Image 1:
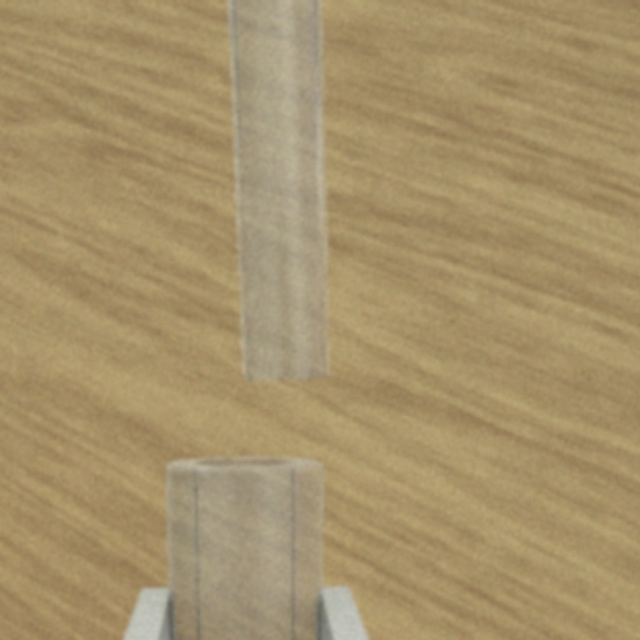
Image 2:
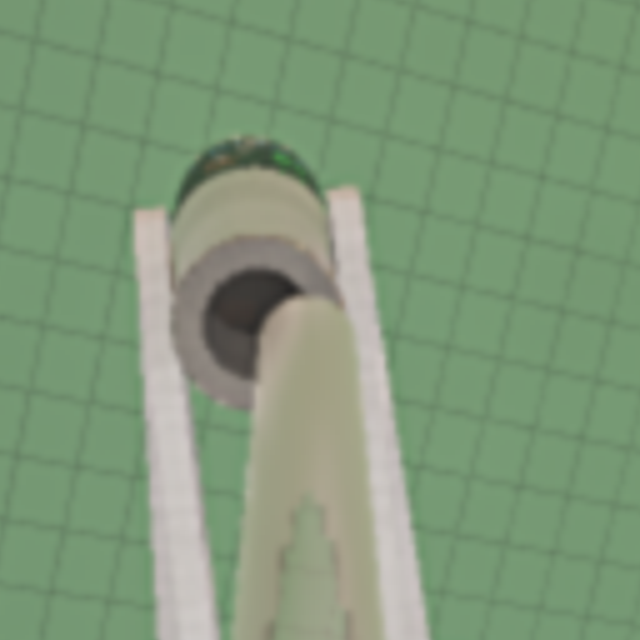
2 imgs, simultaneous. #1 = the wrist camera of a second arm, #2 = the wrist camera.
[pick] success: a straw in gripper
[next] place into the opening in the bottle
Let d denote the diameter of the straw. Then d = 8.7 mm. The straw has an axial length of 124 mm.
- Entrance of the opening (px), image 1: (244, 462)
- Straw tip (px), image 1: (286, 378)
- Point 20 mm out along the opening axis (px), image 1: (243, 261)
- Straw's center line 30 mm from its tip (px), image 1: (276, 49)
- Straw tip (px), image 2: (308, 345)
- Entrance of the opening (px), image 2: (258, 324)
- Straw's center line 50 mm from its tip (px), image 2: (309, 484)
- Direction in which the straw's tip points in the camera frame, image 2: [0.01, -0.37, 0.93]
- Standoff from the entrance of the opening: 8.5 mm
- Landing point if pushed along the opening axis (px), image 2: (306, 331)
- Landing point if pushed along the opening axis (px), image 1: (286, 462)

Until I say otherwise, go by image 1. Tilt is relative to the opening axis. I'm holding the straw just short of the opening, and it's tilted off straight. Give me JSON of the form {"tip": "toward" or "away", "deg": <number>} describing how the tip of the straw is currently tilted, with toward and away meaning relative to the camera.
{"tip": "away", "deg": 2}

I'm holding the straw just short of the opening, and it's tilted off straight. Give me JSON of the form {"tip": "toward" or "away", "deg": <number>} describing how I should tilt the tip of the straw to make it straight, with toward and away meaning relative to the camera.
{"tip": "toward", "deg": 2}

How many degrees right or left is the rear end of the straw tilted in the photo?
2° left.

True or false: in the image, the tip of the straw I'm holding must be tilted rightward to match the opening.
False

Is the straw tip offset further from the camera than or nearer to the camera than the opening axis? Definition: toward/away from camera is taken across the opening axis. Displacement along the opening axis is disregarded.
Nearer

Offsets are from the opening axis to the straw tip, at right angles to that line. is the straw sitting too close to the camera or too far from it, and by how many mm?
too close to the camera, 1.0 mm

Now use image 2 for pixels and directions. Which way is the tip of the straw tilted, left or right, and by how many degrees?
Right, 2 degrees
